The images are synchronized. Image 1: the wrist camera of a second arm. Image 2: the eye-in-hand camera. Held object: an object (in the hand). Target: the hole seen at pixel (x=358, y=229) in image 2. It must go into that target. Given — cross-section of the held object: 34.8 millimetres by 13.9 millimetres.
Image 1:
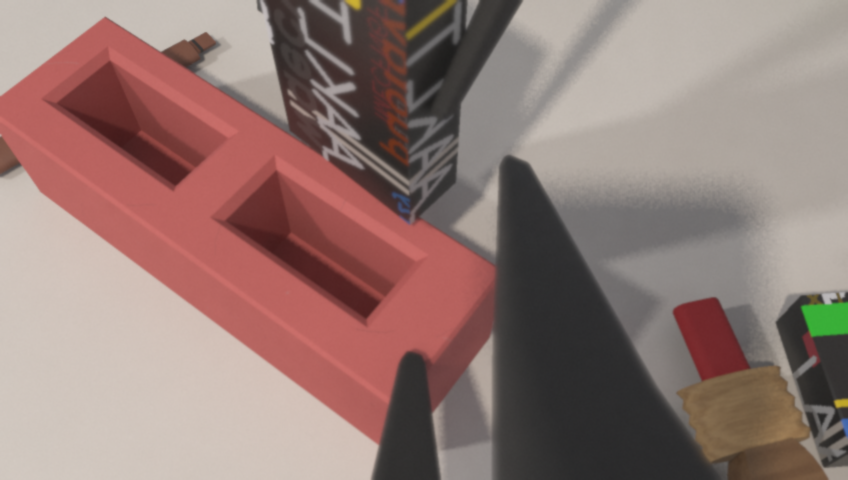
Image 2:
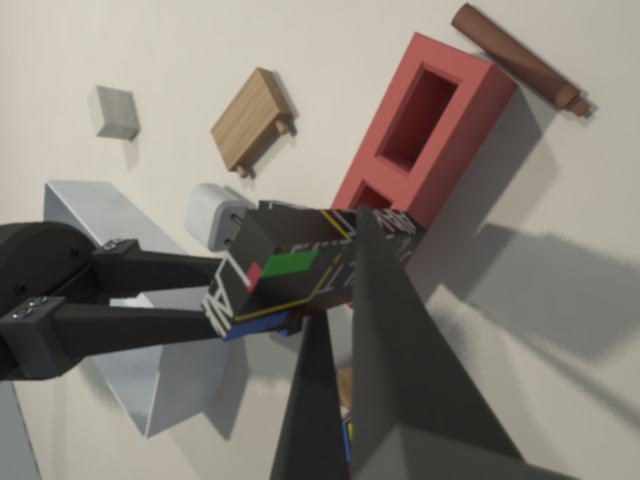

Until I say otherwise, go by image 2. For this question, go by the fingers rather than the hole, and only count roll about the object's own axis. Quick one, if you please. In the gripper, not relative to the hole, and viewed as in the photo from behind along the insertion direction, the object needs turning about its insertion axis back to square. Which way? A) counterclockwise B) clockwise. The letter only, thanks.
A

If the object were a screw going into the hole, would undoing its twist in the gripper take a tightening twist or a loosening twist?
It would take a loosening twist of 6 degrees.

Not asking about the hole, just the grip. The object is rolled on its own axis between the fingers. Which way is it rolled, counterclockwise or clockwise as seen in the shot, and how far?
Clockwise, 6°

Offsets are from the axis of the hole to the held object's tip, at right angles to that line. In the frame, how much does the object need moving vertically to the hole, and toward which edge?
12 mm, toward the top edge

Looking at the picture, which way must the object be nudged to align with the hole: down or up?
Up

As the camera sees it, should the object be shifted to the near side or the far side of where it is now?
the far side

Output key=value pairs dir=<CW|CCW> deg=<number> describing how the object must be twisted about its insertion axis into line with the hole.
dir=CCW deg=6
